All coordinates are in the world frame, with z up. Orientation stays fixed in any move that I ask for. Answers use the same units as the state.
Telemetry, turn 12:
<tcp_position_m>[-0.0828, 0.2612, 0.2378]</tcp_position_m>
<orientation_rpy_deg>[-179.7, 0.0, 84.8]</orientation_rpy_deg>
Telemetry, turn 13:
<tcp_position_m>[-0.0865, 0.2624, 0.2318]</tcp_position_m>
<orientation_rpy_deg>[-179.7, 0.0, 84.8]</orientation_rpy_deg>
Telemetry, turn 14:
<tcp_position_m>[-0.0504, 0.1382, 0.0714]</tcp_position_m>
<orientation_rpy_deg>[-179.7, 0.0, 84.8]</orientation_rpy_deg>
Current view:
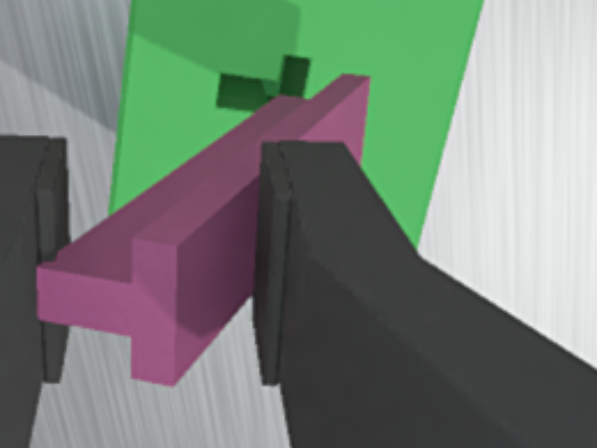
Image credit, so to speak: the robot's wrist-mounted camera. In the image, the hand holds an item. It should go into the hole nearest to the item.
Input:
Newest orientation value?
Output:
[-179.7, 0.0, 84.8]

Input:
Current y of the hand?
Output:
0.1382
